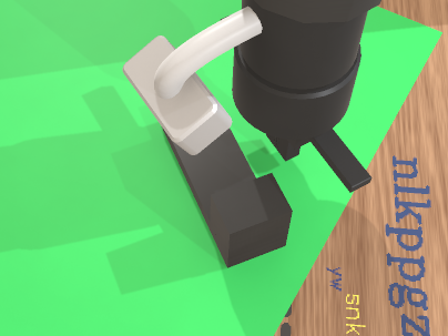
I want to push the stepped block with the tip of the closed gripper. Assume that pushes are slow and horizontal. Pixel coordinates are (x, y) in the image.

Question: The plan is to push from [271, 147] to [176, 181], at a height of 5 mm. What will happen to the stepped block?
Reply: It slides, and turns counterclockwise by about 55° (seen from above).
